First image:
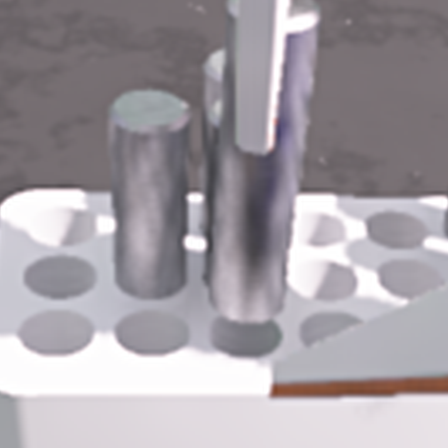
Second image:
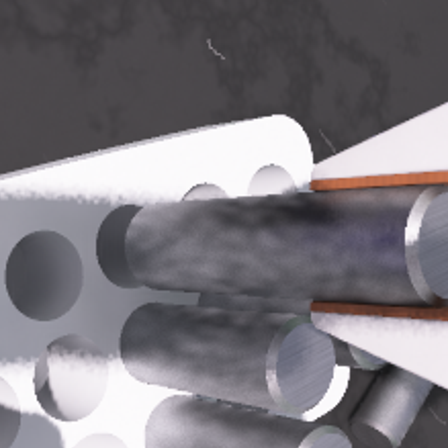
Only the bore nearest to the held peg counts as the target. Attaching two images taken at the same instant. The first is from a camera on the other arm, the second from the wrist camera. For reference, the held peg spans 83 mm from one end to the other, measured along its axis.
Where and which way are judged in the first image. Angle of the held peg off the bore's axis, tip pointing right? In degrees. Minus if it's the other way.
-1
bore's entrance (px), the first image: (244, 334)
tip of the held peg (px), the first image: (246, 302)
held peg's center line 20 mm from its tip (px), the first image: (252, 240)
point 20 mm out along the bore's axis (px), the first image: (248, 274)
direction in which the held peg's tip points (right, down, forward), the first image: [-0.11, 0.70, 0.70]
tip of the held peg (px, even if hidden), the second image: (157, 246)
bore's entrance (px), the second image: (131, 246)
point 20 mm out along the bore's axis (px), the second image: (180, 246)
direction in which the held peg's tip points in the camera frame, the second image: [-0.74, -0.01, 0.68]
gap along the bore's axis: 11 mm
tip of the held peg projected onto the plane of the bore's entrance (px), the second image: (131, 246)
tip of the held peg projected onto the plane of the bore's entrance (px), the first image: (244, 334)
